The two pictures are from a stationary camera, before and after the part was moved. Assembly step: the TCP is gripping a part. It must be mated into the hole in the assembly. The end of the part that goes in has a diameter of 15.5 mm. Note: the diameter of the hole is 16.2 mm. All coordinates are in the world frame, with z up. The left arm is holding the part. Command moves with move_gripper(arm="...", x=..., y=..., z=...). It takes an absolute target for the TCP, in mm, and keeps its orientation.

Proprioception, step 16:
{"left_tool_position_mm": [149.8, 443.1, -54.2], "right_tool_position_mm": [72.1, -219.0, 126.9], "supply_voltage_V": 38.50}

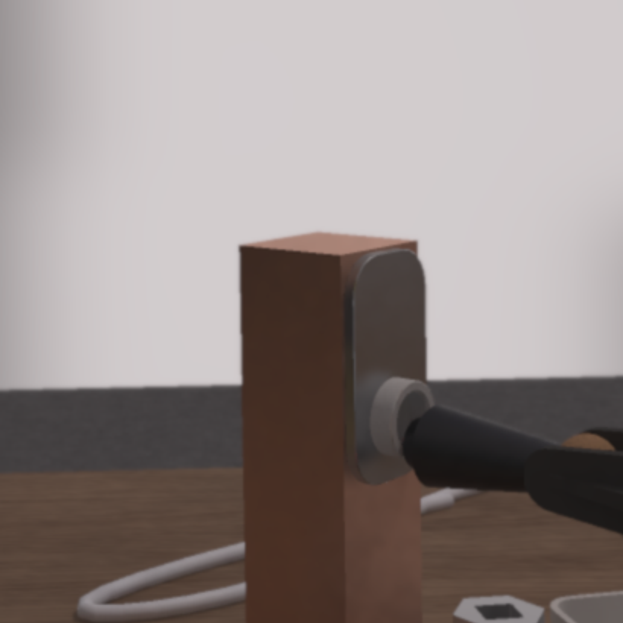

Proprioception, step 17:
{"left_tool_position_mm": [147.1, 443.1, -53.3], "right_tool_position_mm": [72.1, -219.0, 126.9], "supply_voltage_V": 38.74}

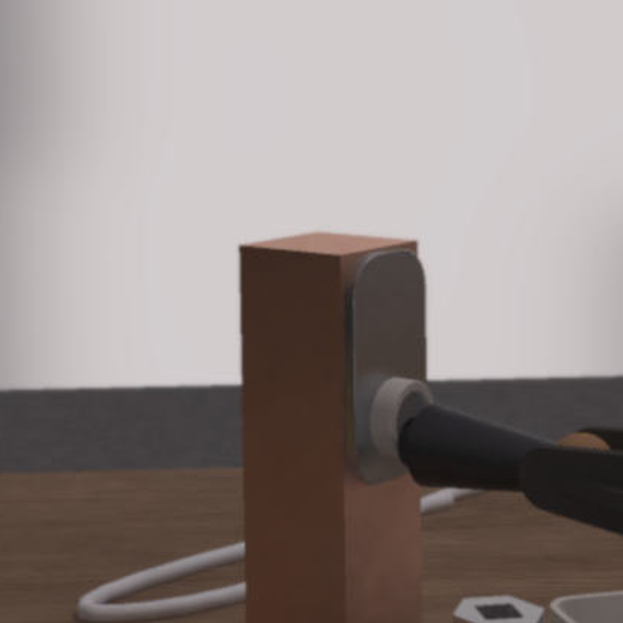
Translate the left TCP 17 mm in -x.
move_gripper(arm="left", x=130.1, y=443.1, z=-53.3)
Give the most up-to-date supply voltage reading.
38.74 V
